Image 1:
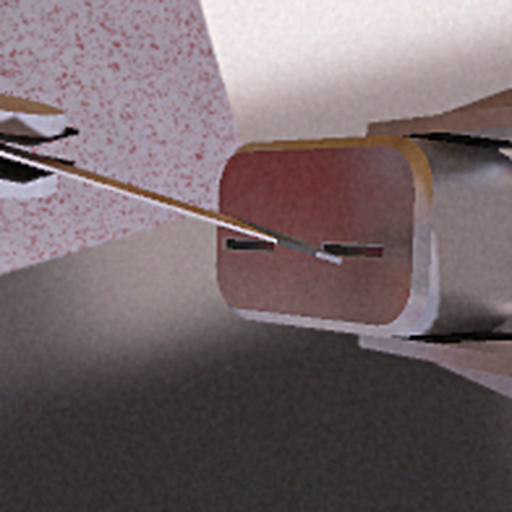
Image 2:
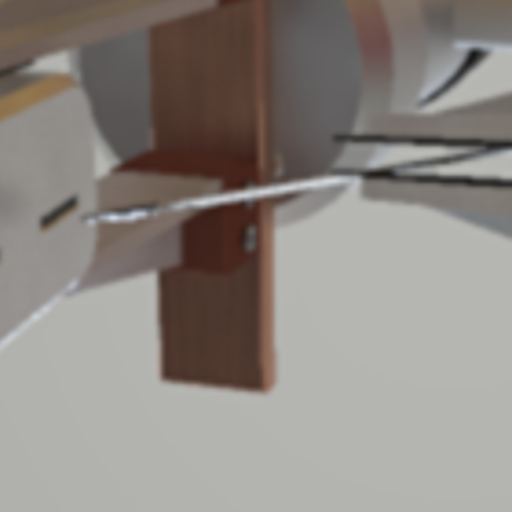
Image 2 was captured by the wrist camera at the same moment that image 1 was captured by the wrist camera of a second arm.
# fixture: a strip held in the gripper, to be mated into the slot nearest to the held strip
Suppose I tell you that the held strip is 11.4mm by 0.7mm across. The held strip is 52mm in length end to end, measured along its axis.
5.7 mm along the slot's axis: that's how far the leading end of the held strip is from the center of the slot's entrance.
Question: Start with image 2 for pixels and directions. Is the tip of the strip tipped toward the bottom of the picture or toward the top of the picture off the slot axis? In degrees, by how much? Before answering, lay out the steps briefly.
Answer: Tip at (106, 216)
30 mm back along its center line: (335, 178)
If it were straight, that would be at (350, 230)
The difference has a component of 50.2 px toward the top of the picture
At about 8.57 px/mm, that's 50.2 / 8.57 = 5.9 mm
Its back end leans asin(5.9 / 30) = 11° that way, so its tip points toward the bottom of the picture
So: 11 degrees down
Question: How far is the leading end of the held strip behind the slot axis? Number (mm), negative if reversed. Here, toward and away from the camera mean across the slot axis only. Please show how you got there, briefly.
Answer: Image 2: tip at (106, 216), slot at (60, 212)
Image 1: tip at (319, 251), slot at (351, 250)
Let g be the gap along the axis, d the offset away from image 2's camera, and s the offset downward in image 2
s ≈ 0.1 mm
In image 2 it looks 5.3 mm out along the axis: 0.93 g + 0.37 d = 5.3
In image 1 it looks 4.2 mm out along the axis: 0.74 g - 0.64 d + 0.21 s = 4.2
Solving: g = 5.7 mm, d = 0.0 mm
So: 0.0
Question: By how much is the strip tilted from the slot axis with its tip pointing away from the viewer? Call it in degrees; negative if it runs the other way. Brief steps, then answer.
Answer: If it were straight, the strip would be seen about 70° from end-on
It's seen about 60° from end-on
Its back end leans 70 - 60 = 10° toward the viewer, so its tip points away from the viewer
So: 10
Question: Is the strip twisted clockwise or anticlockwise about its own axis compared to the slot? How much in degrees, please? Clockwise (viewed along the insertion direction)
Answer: 14 degrees clockwise
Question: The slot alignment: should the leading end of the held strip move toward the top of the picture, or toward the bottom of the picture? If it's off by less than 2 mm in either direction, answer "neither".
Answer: neither
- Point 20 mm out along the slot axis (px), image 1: (231, 247)
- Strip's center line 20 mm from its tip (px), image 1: (187, 208)
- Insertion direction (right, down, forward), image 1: [0.66, -0.01, 0.75]
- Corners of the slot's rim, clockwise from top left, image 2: (40, 220), (79, 194), (79, 205), (41, 232)
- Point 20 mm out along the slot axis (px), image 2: (221, 221)
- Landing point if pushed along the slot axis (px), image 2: (60, 213)
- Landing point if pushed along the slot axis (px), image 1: (351, 251)
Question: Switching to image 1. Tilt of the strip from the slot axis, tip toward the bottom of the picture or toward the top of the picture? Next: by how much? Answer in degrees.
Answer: 14 degrees down
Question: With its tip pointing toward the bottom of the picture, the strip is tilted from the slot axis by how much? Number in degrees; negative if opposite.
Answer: 14
